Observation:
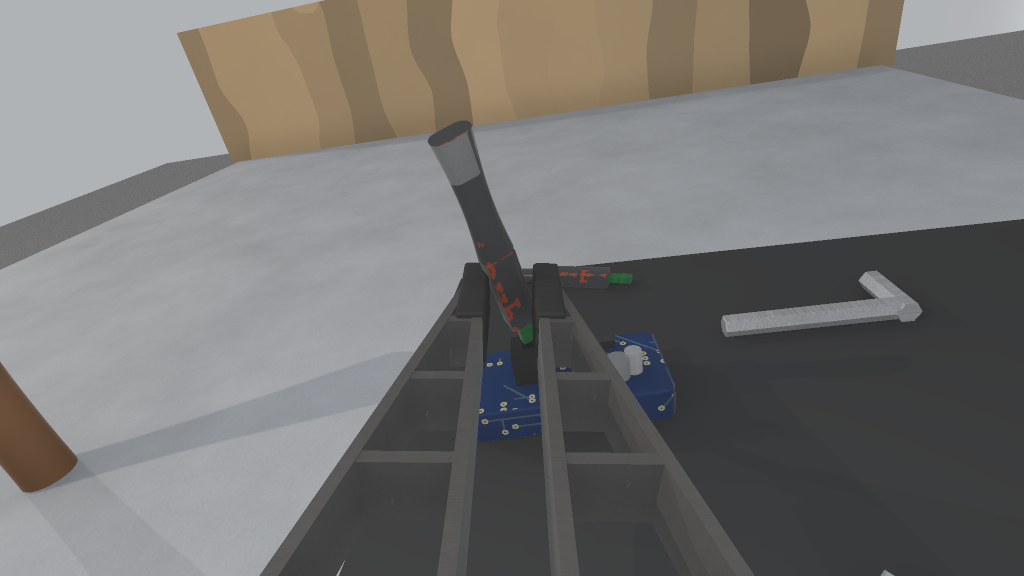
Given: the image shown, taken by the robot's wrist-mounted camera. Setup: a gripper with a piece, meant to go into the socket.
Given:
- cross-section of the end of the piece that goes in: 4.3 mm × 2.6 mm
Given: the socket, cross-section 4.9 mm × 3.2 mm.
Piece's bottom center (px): (528, 338)
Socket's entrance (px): (530, 344)
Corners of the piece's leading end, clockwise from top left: (520, 339), (532, 332), (536, 337), (524, 344)
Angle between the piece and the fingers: 71°
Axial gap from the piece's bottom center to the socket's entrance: 2.4 mm
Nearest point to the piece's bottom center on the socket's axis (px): (529, 338)
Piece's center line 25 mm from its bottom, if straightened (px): (514, 265)
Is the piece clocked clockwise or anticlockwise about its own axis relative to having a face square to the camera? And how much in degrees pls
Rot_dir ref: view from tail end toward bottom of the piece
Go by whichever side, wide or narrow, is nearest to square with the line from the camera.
Can't tell exactly from this view: probably between 4° clockwise and 26° anticlockwise. I'd look again from closer, or from another side.
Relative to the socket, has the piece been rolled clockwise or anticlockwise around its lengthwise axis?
Anticlockwise
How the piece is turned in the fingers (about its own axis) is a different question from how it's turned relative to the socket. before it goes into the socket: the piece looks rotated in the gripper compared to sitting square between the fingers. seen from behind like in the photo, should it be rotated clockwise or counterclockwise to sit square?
clockwise
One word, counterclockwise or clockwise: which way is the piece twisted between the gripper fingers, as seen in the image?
counterclockwise
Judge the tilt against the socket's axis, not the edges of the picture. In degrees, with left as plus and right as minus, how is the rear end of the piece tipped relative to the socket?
+6°
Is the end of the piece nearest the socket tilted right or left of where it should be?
right
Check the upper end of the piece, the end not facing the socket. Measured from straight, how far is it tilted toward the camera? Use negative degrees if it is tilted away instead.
19°
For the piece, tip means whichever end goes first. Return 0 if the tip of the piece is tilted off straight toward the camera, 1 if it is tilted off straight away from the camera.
1
